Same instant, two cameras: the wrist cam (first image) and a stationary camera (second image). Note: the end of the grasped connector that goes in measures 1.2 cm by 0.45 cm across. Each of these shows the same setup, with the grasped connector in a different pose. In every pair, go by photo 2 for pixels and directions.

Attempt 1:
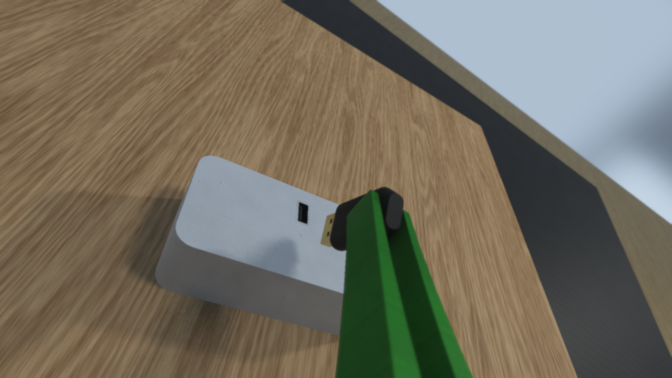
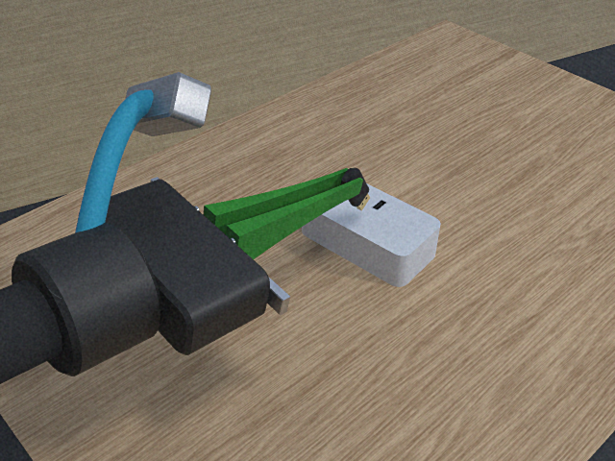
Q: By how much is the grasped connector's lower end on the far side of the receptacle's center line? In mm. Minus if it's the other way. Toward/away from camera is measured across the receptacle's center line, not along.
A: -22.8

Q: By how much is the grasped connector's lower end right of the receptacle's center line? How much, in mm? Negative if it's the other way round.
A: -11.9

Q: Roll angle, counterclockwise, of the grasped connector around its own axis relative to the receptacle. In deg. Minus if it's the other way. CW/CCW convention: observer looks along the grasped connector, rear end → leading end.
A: 1

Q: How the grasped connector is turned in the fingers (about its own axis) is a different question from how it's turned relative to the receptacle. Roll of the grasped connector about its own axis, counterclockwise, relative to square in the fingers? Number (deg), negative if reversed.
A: 10

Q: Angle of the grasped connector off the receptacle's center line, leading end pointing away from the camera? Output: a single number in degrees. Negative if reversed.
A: 26

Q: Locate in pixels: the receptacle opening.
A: (379, 205)

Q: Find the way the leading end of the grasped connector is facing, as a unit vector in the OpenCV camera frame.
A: [0.30, 0.39, 0.87]

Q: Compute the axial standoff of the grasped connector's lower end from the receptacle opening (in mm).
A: 19.0 mm

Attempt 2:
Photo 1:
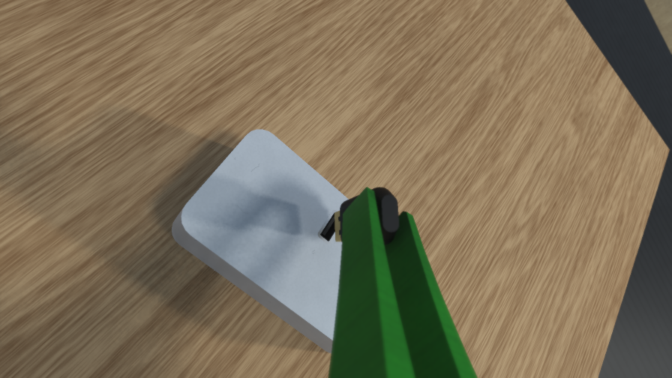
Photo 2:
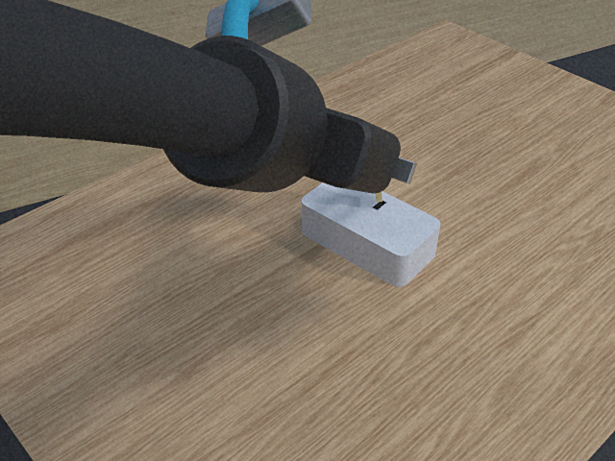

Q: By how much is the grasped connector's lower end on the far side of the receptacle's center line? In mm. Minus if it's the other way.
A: -1.5

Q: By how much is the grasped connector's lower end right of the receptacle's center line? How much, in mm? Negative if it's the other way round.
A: -0.8

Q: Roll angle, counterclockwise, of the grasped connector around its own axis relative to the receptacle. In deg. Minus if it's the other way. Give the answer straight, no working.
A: 37

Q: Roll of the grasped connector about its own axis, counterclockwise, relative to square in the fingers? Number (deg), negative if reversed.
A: 28

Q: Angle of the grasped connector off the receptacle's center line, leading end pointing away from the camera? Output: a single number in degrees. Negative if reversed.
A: 4

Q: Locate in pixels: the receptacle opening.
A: (379, 205)

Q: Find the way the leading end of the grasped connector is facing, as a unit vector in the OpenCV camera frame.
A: [0.15, 0.71, 0.69]

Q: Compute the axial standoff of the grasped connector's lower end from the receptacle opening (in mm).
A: 9.2 mm

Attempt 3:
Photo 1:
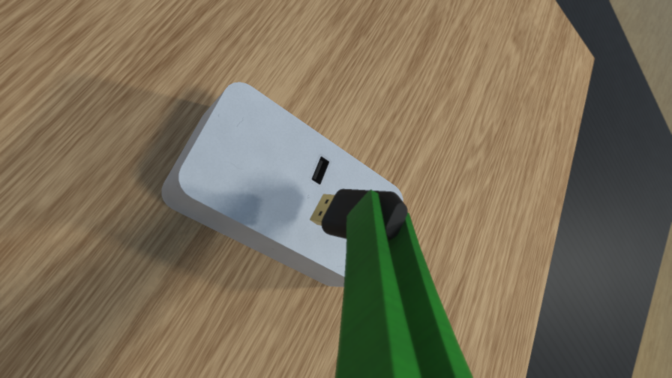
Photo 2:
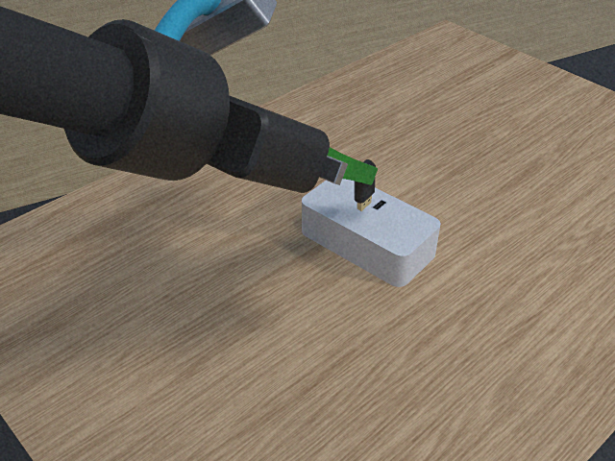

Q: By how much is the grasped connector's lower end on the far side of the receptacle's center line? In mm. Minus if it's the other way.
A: -18.2

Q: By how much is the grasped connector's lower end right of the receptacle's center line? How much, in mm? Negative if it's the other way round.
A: -11.5

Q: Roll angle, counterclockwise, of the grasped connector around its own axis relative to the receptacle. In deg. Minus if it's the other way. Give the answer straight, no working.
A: -2

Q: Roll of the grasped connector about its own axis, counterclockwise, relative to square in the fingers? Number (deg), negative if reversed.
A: -2

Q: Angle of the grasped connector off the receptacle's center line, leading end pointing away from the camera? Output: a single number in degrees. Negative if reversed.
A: 12

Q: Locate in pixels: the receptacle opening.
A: (379, 205)

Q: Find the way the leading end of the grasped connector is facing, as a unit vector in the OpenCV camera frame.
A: [0.05, 0.60, 0.80]

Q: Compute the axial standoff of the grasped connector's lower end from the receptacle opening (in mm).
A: 13.1 mm
